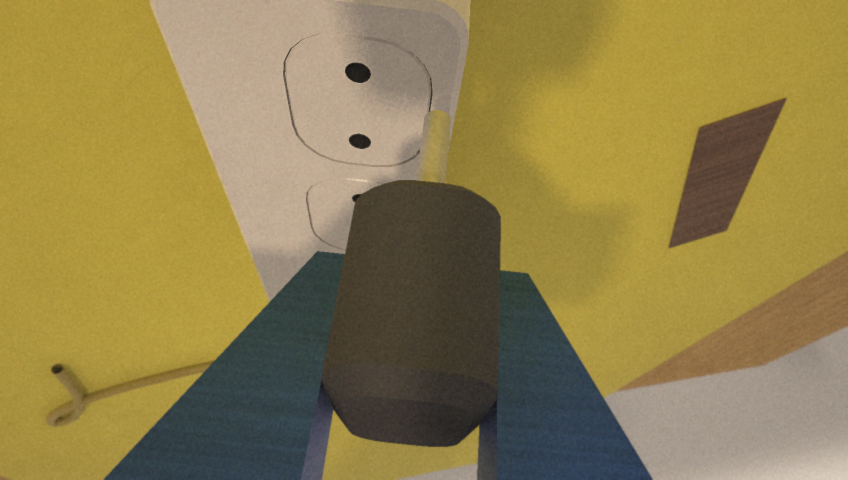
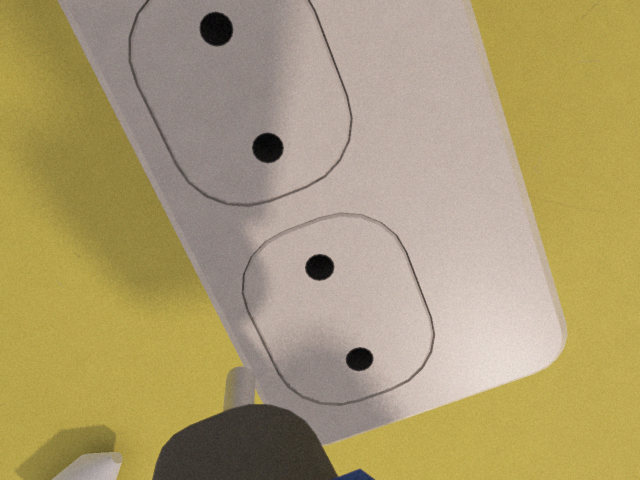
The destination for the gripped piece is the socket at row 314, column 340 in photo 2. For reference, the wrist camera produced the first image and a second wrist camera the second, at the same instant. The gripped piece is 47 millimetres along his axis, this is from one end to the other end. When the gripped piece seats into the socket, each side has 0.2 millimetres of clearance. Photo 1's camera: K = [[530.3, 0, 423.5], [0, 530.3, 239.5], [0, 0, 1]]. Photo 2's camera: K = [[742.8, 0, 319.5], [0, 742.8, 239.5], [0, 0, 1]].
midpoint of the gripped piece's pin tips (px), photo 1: (433, 155)
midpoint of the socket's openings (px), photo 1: (358, 109)
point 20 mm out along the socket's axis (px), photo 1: (344, 189)
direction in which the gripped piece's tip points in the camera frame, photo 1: [0.09, -0.85, 0.51]
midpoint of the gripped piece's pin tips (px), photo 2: (267, 424)
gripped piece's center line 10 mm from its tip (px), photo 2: (266, 466)
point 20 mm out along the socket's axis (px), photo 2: (349, 380)
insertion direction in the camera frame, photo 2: [-0.04, -0.38, 0.92]
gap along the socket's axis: 14.7 mm
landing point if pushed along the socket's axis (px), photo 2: (269, 372)
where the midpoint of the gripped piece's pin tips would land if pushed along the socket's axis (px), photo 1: (438, 96)

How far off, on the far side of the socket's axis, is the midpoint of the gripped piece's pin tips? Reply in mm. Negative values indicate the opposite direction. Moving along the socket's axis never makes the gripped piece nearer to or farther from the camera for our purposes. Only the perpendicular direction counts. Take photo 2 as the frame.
+10.8

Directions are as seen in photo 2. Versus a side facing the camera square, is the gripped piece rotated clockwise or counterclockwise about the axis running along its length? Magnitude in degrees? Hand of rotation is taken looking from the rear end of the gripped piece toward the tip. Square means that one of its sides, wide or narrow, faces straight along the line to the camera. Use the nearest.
counterclockwise, 26°

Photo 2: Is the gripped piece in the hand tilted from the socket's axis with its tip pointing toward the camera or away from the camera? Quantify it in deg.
away, 1°

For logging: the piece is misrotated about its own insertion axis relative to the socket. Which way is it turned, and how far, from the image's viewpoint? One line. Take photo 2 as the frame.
counterclockwise 2 degrees

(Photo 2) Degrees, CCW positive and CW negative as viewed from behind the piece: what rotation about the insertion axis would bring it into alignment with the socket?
-2°

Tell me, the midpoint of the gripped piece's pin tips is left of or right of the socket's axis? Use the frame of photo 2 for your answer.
left

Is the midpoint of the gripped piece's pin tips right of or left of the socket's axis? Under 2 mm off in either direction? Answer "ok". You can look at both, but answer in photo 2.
left

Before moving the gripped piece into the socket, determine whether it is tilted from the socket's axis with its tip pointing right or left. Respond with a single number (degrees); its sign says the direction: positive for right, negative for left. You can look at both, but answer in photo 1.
+1

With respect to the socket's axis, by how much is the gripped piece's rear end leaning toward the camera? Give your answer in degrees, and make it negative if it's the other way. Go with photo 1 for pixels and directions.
0

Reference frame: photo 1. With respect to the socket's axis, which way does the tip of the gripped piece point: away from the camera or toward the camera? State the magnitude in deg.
0°

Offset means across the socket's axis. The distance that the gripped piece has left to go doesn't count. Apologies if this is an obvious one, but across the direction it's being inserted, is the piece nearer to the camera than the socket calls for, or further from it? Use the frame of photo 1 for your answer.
nearer

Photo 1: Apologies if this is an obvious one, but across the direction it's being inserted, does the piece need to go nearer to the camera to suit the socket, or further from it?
further

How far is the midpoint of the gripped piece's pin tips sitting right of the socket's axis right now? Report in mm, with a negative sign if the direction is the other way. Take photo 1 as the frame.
+15.1

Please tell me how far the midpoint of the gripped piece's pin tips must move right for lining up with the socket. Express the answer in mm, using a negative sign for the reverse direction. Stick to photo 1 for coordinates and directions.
-15.1
